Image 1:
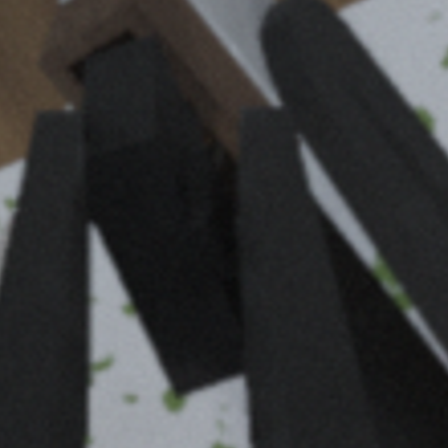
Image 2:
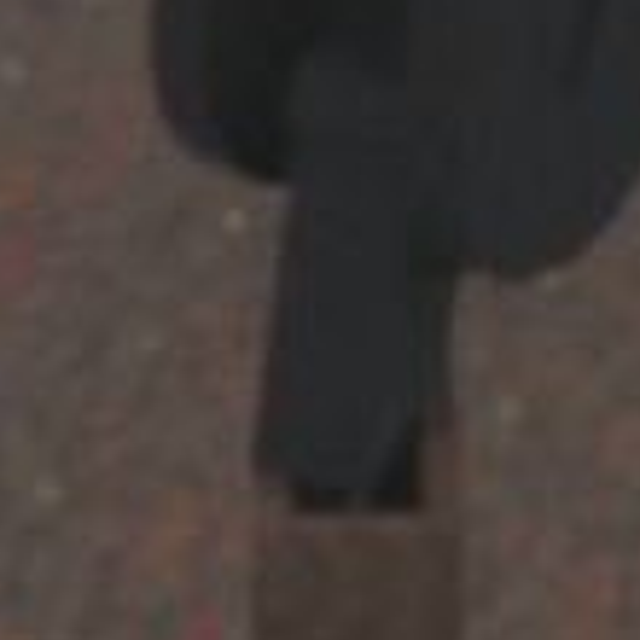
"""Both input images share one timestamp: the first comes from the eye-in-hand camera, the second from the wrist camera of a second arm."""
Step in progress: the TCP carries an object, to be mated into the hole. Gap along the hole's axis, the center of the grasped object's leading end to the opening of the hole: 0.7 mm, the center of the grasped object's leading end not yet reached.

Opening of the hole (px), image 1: (167, 133)
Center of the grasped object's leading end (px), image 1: (164, 140)
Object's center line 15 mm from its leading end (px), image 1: (164, 250)
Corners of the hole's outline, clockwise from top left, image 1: (64, 67), (128, 27), (268, 198), (204, 235)
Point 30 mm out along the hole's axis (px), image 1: (106, 418)
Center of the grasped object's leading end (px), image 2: (353, 413)
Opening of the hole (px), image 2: (357, 428)
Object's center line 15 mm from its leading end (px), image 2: (403, 82)
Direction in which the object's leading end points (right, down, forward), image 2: [-0.15, 0.91, 0.40]
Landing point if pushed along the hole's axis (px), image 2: (353, 428)
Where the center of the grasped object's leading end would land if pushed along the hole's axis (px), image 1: (165, 134)

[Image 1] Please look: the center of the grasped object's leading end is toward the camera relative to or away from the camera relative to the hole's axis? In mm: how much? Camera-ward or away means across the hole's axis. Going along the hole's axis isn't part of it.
0 mm

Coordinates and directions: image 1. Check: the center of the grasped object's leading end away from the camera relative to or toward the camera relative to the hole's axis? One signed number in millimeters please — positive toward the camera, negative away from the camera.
0

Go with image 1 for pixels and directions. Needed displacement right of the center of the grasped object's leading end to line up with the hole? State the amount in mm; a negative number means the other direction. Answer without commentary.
0

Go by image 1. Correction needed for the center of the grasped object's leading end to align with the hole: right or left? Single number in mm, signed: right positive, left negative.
0

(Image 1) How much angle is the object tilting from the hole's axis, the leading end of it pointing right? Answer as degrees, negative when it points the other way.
-5

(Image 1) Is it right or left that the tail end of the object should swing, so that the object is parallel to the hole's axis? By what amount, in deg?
Left, 5°

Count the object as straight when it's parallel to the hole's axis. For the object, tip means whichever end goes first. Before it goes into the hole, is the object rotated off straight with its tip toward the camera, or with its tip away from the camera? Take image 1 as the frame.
It's rotated with its tip away from the camera.

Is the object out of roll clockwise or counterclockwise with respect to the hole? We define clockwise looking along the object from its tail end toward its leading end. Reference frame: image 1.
Clockwise

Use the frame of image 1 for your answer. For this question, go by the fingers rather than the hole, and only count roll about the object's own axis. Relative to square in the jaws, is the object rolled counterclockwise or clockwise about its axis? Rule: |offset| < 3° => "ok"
Counterclockwise
